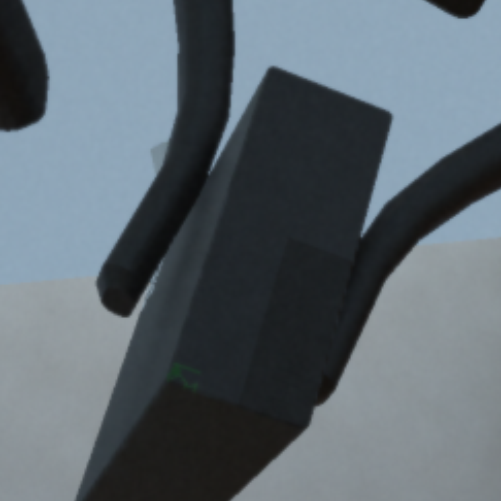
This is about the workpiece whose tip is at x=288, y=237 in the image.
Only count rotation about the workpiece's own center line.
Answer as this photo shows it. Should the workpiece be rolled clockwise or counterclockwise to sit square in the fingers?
clockwise
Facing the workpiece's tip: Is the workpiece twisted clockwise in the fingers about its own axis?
no
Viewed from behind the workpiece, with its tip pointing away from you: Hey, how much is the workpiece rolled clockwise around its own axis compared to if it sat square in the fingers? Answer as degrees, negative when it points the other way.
+10
